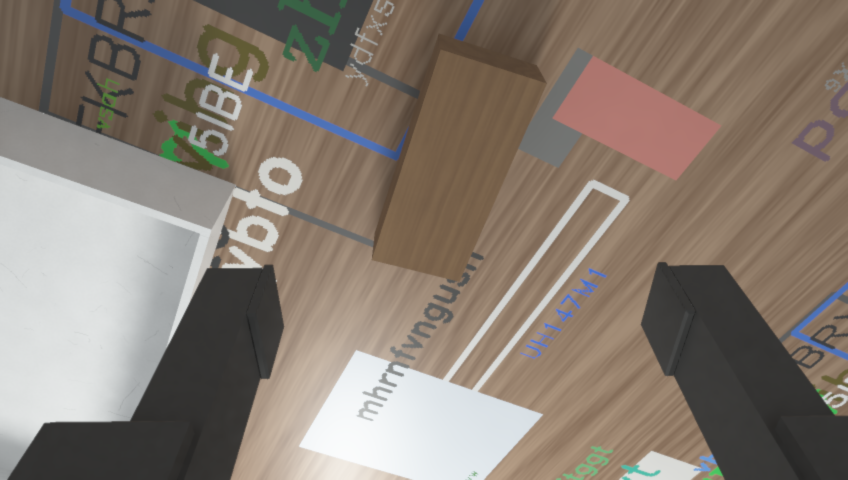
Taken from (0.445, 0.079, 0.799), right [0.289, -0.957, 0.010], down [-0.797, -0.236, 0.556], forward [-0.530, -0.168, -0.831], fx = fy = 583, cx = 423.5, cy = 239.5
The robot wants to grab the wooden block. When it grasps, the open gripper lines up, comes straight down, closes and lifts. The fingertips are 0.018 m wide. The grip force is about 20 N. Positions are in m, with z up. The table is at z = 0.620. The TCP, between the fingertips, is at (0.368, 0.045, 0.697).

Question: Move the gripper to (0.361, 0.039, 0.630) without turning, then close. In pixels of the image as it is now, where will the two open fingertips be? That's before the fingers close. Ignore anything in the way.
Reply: (337, 185) and (588, 184)

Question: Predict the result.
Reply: It's held firmly, and lifts cleanly.

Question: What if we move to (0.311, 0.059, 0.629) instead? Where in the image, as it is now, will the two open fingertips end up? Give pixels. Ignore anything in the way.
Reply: (253, 285) and (478, 284)

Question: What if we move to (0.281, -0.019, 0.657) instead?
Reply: (434, 437) and (652, 435)

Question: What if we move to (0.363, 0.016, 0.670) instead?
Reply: (399, 271) and (698, 269)

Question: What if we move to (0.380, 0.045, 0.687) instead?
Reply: (296, 227) and (658, 225)

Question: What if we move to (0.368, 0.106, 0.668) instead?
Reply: (61, 167) and (394, 165)

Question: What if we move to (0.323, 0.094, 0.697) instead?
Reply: (59, 387) and (389, 385)

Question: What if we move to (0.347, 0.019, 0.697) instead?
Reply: (369, 382) and (697, 380)
